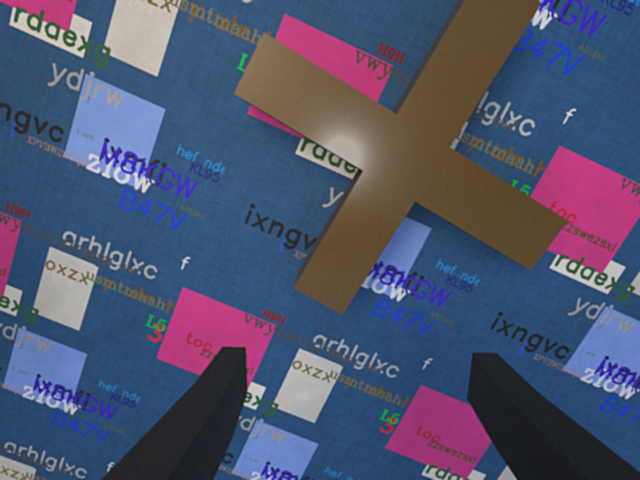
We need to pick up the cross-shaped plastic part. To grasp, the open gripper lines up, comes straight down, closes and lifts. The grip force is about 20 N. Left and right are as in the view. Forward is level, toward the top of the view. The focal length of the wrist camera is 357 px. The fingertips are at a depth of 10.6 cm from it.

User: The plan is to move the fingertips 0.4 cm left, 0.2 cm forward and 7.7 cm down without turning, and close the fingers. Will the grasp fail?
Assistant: Yes.

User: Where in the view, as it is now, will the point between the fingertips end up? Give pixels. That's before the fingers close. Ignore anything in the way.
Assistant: (337, 279)

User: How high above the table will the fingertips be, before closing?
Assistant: 3.2 cm

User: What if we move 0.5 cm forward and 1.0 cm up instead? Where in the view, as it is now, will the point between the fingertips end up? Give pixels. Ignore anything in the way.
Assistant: (361, 379)

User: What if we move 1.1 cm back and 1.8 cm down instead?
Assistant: (352, 371)

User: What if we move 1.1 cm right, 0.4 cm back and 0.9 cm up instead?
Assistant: (401, 405)

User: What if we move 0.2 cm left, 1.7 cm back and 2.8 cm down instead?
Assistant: (346, 370)

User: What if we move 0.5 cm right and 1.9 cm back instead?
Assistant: (372, 428)

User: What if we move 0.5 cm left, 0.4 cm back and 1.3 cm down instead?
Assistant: (337, 361)
